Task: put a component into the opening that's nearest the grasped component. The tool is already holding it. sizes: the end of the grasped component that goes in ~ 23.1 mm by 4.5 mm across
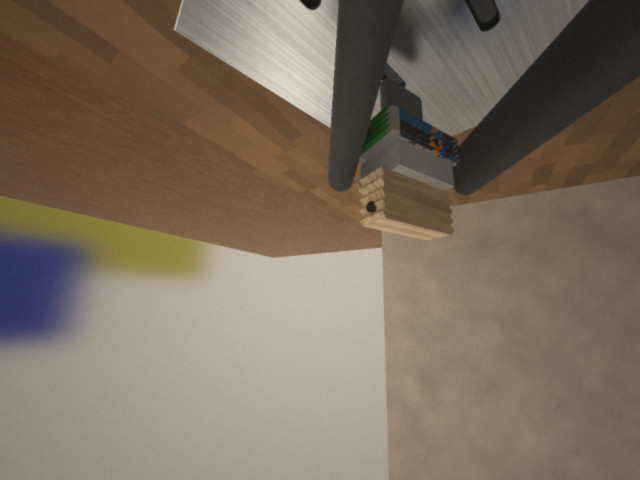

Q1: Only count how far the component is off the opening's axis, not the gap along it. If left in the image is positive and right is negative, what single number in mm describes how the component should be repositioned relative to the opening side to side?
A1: +6 mm

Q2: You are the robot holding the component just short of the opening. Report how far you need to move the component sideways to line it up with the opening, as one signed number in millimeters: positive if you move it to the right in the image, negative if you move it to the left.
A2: -6 mm

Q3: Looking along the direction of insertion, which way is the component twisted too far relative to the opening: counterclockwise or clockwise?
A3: counterclockwise

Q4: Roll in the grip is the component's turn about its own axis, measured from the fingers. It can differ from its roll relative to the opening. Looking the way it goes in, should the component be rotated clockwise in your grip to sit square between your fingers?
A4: No

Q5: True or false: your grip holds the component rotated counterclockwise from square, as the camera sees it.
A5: False

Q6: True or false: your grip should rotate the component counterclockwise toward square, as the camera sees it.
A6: True
